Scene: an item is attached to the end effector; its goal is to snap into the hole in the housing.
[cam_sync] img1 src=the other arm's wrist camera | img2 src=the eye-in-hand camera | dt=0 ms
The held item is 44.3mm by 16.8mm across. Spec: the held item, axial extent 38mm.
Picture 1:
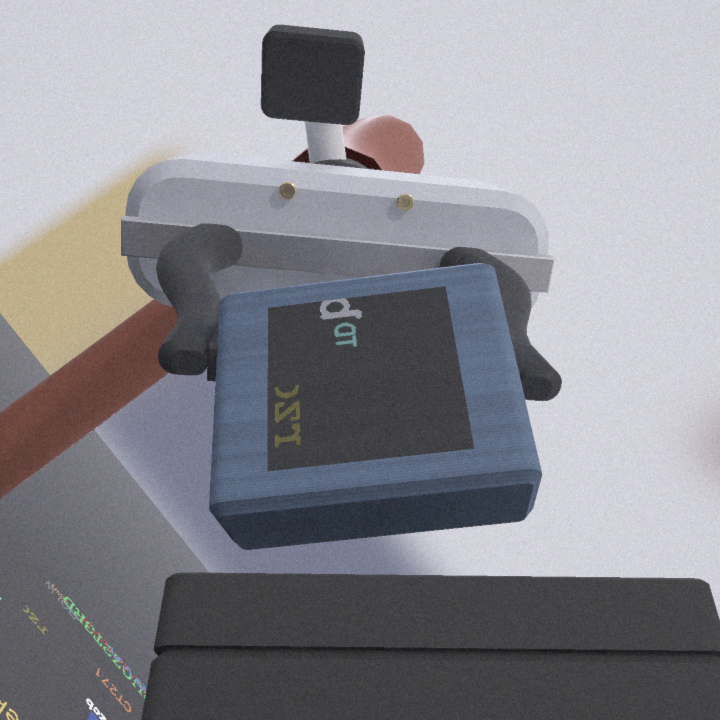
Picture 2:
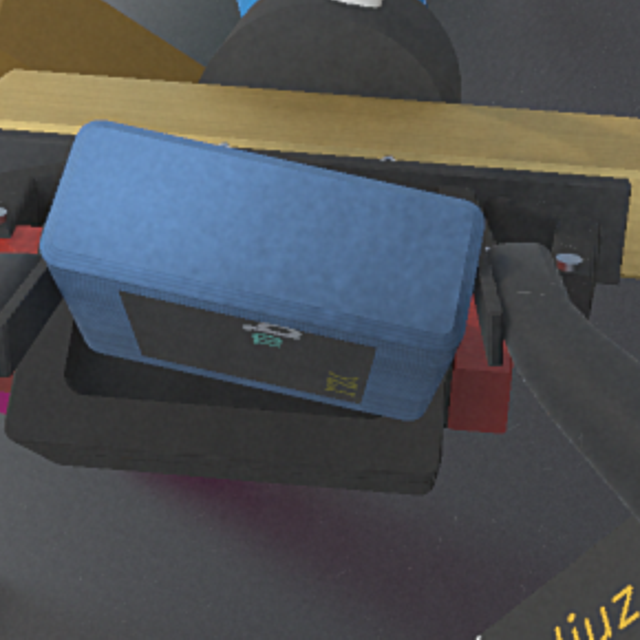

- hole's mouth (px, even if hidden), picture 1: (426, 619)
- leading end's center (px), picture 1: (378, 519)
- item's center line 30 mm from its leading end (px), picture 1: (362, 342)
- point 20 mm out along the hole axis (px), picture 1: (419, 476)
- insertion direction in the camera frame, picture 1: [-0.01, 0.80, -0.60]
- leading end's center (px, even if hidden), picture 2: (268, 325)
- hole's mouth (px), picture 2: (234, 341)
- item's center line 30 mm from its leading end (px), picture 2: (267, 251)
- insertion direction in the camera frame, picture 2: [-0.01, 0.38, 0.93]
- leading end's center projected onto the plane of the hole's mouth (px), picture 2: (276, 347)
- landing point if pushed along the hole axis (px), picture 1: (379, 619)

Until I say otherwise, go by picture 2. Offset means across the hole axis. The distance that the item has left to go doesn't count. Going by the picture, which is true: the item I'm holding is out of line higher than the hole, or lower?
lower

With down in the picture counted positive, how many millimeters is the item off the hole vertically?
1 mm

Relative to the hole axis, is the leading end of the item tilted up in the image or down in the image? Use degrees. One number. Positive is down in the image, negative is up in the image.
3

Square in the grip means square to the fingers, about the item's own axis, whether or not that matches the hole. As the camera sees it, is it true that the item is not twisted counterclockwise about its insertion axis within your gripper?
Yes

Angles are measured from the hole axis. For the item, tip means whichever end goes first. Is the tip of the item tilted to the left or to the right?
The tip is tilted to the left.

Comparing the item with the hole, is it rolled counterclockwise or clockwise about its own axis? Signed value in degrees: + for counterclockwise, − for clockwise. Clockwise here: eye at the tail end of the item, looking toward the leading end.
-7
